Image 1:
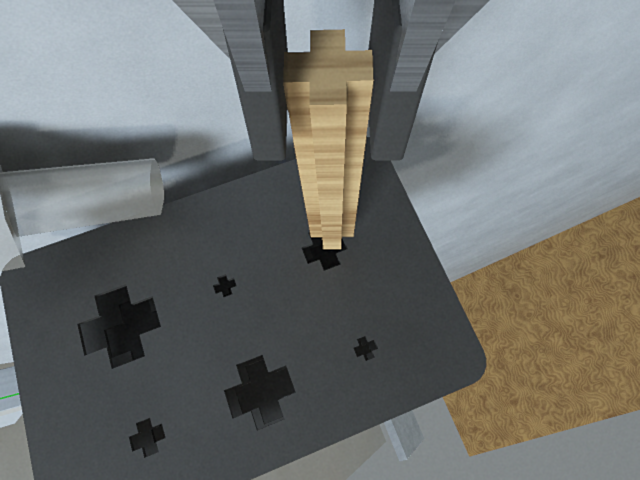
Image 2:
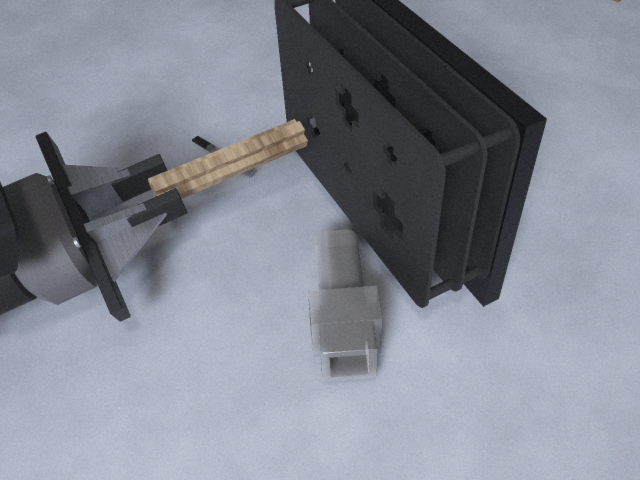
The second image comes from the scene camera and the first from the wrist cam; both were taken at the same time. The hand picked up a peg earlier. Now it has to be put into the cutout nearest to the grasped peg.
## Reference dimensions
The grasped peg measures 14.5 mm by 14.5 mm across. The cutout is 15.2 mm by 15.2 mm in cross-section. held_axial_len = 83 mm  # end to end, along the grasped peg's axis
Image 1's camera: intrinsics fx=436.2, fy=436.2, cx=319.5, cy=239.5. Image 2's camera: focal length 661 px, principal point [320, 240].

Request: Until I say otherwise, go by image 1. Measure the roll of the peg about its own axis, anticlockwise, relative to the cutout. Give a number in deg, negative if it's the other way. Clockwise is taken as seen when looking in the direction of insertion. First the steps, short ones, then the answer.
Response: Across its leading end, its midline runs from [311, 228] to [353, 228]
Matched to the cutout, that would run from [312, 236] to [351, 221]
So it's rolled about 21° clockwise
So: -21
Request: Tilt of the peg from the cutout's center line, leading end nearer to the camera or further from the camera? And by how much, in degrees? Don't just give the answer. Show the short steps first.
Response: If it were straight, the peg would be seen about 19° from end-on
It's seen about 18° from end-on
Its tail end leans 19 - 18 = 1° nearer to the camera, so its leading end points further from the camera
So: 1° further
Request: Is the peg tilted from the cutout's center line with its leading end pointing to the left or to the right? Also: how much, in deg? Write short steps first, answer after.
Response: Leading end at [332, 228]
50 mm back along its center line: [330, 161]
If it were straight, that would be at [338, 159]
The difference has a component of 8.2 px to the left
At about 4.25 px/mm, that's 8.2 / 4.25 = 1.9 mm
Its tail end leans asin(1.9 / 50) = 2° that way, so its leading end points to the right
So: 2° right
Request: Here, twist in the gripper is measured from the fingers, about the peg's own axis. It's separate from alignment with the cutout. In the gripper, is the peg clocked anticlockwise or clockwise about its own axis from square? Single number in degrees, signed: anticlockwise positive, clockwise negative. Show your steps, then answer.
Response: Across its leading end, its midline runs from [311, 228] to [353, 228]
Square in the fingers, that would run from [311, 228] to [353, 228]
So it's rolled about 0°
So: 0
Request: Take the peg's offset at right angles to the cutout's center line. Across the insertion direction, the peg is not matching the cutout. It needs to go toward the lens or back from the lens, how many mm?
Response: Toward the lens, 5.6 mm.
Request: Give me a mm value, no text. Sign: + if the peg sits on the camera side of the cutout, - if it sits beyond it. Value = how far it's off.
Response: -5.6
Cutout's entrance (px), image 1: [324, 248]
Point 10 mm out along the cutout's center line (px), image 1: [325, 239]
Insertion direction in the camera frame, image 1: [-0.01, 0.30, 0.95]
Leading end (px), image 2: [300, 132]
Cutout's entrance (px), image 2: [313, 127]
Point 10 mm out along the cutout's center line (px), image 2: [296, 133]
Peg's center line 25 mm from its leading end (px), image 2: [259, 149]
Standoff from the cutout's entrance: 5.6 mm
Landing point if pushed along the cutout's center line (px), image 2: [309, 129]
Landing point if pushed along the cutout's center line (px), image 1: [331, 233]
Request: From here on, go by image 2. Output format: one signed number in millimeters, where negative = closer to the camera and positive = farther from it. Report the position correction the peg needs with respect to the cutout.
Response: -6.0
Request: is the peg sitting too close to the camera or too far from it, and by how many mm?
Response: too far from the camera, 6.0 mm
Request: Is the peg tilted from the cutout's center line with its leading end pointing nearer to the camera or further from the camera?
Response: Further
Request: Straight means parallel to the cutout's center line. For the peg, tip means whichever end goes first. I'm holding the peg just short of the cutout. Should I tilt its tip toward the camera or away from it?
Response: Toward the camera.
